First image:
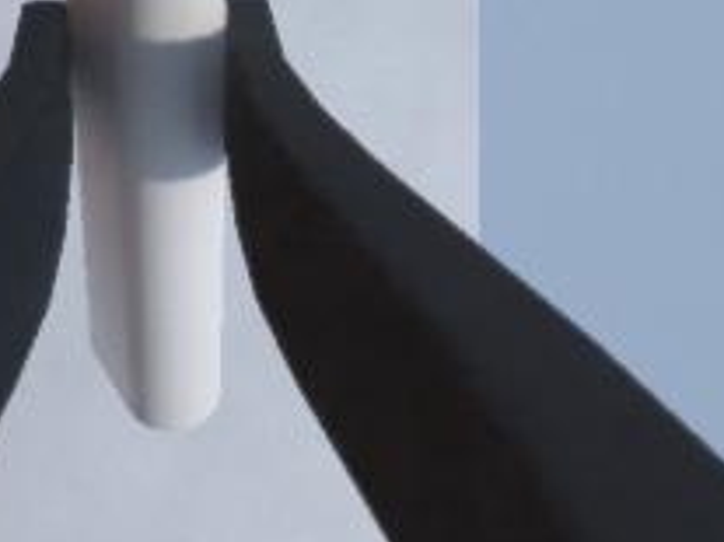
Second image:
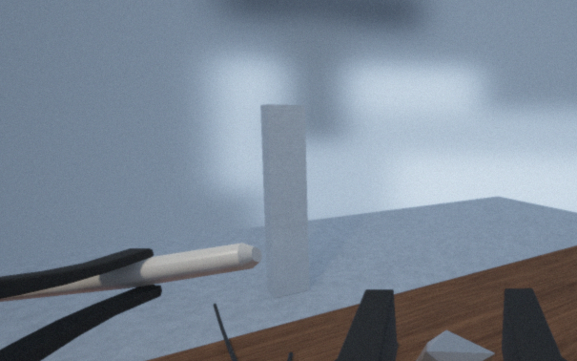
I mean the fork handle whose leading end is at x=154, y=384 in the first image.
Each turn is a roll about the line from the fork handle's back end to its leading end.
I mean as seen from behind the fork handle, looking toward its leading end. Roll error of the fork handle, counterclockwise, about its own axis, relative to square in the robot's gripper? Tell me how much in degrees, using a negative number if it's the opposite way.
26
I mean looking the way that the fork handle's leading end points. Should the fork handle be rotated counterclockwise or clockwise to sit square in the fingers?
clockwise
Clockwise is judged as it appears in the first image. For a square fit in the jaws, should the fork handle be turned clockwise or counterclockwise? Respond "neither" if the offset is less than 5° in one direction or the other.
clockwise
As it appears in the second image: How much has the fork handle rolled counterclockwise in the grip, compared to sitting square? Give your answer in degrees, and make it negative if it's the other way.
-26
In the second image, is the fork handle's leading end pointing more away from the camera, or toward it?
toward
